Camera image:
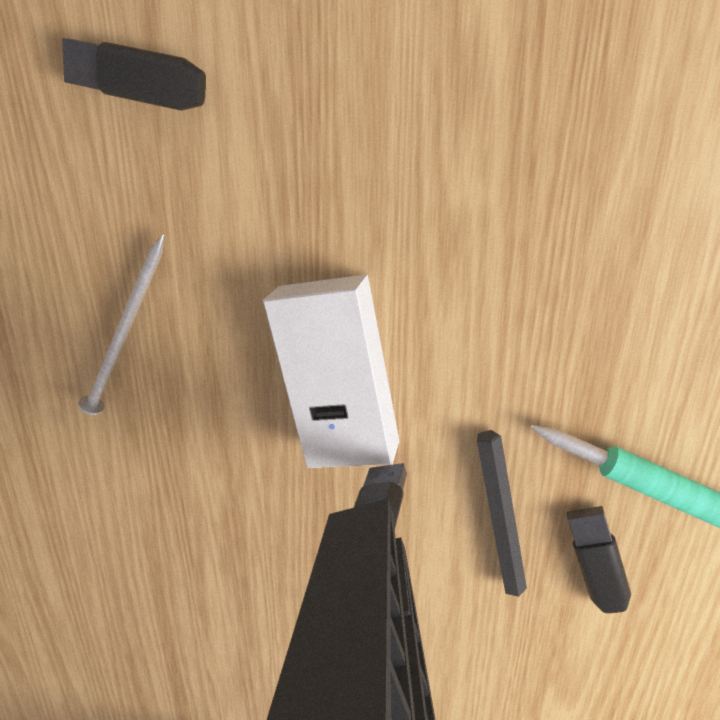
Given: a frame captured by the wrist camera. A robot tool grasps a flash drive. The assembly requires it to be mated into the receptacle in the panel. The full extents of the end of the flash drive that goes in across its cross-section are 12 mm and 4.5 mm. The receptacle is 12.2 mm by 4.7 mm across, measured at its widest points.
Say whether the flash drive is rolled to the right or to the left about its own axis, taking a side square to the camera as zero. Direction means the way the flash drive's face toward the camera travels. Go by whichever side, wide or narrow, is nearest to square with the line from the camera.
left
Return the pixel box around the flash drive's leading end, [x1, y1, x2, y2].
[369, 462, 407, 478]
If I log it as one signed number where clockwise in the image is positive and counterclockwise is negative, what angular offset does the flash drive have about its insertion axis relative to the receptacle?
-6°
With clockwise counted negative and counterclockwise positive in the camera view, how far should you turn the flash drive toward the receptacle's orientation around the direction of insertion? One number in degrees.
-6°
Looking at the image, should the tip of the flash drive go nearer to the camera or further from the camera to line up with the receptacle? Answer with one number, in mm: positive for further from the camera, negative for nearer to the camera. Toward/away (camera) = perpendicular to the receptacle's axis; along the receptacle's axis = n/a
-9.8
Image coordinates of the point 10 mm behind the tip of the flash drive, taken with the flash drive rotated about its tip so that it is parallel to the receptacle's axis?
[382, 488]
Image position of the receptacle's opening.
[328, 412]
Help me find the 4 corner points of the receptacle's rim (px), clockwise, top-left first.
[309, 407], [345, 405], [347, 417], [312, 420]
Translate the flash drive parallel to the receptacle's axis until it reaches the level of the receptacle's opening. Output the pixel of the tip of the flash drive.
[389, 465]
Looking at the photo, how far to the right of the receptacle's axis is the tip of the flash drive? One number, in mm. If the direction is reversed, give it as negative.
25.3
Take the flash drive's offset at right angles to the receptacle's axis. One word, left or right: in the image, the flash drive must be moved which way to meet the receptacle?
left
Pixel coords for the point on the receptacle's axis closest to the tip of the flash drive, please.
[326, 417]
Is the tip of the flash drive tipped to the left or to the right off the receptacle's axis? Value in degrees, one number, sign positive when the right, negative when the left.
0
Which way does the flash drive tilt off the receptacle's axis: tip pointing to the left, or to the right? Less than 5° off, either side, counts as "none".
none
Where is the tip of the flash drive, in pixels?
[388, 470]
